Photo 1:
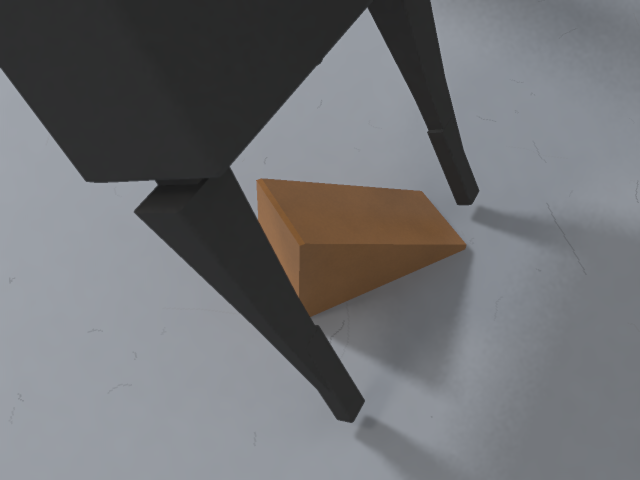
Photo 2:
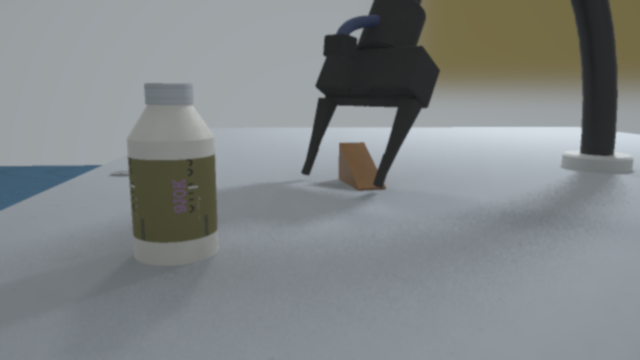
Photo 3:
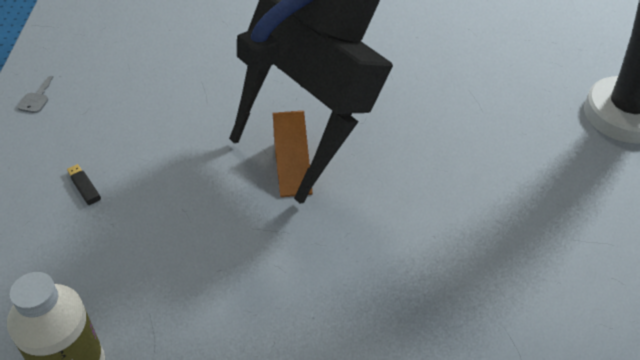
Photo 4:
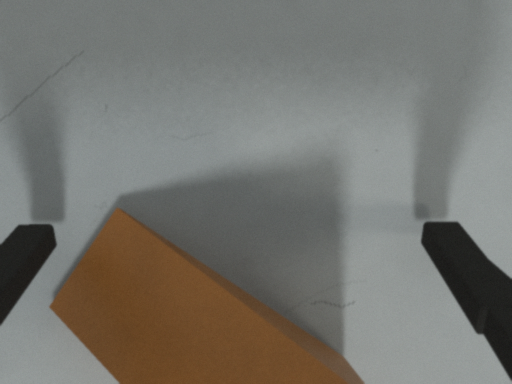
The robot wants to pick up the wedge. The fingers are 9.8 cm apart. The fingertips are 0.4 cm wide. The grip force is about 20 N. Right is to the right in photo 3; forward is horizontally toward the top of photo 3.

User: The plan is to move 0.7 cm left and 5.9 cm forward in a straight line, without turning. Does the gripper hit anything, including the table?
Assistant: Yes
